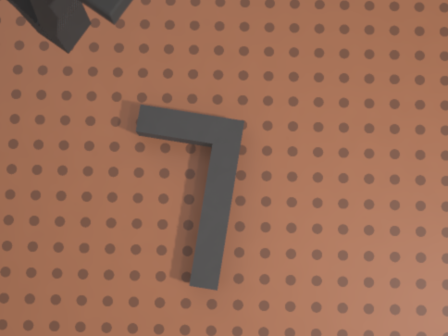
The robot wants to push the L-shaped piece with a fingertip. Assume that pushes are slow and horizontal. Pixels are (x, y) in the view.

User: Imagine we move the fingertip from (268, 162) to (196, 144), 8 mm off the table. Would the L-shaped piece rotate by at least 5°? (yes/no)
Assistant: yes
